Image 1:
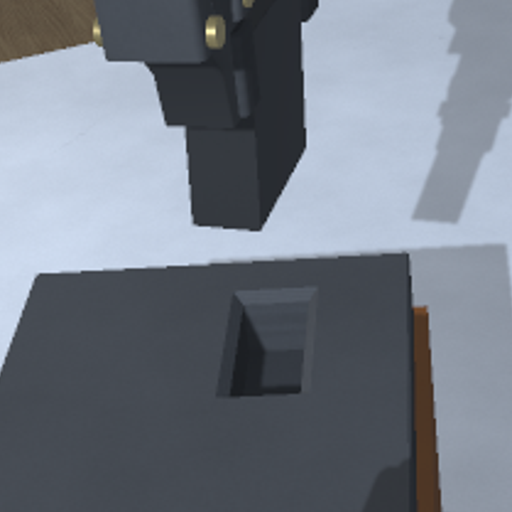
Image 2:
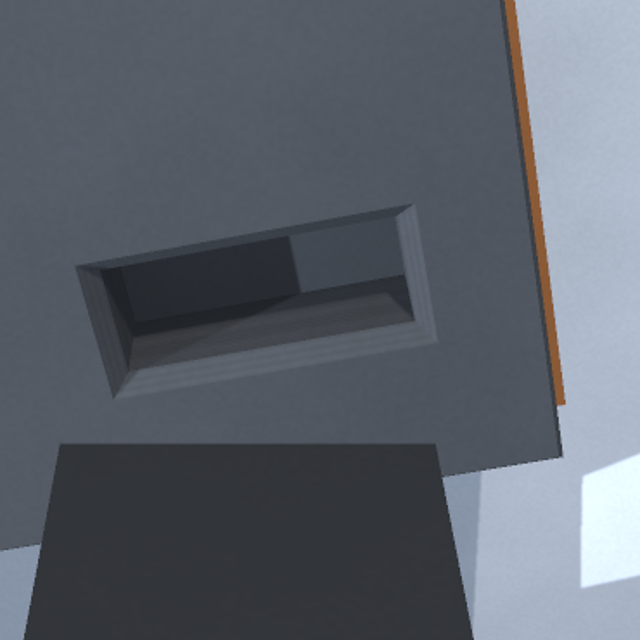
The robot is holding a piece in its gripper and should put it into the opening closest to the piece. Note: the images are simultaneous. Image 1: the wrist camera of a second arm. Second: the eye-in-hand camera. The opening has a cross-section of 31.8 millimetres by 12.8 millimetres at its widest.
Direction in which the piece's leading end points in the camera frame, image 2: [0.00, -0.48, 0.88]
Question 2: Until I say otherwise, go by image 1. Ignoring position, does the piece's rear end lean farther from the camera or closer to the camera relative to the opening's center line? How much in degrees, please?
0.9° closer
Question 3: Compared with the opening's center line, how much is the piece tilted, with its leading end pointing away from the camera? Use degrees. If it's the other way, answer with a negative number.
0.9
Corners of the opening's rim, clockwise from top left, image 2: [98, 279], [398, 224], [417, 330], [127, 381]
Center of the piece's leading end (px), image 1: [251, 185]
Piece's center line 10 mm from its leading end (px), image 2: [248, 582]
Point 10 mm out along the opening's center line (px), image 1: [263, 293]
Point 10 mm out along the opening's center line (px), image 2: [259, 353]
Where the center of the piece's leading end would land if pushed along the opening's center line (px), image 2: [247, 310]
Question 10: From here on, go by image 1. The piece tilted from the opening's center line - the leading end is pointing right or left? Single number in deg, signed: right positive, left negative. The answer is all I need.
-3.2
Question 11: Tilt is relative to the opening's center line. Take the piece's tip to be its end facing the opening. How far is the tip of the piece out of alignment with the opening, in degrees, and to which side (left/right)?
3.2 degrees, left
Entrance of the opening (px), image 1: [269, 339]
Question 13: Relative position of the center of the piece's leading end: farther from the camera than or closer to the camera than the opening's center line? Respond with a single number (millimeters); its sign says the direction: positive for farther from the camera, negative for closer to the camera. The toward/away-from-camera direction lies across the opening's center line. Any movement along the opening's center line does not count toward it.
-1.3
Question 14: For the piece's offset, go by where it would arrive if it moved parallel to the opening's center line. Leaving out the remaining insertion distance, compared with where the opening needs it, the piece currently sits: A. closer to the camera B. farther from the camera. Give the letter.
A
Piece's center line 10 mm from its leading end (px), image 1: [248, 134]
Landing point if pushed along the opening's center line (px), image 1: [271, 343]
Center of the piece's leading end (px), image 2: [247, 498]
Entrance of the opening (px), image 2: [259, 304]
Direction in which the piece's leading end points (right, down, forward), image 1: [0.04, 0.88, 0.48]
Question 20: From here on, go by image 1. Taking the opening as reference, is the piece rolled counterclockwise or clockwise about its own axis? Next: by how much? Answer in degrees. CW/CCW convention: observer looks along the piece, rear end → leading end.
11.5° clockwise
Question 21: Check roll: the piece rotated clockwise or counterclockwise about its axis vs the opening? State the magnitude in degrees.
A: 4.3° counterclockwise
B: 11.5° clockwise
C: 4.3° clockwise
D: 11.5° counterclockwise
B
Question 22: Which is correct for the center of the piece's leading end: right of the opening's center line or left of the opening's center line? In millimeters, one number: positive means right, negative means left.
0.3
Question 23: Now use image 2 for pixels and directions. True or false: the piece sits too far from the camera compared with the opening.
True
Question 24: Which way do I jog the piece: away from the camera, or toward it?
toward
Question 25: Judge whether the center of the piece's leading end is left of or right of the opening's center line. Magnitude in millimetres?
1.2 mm left
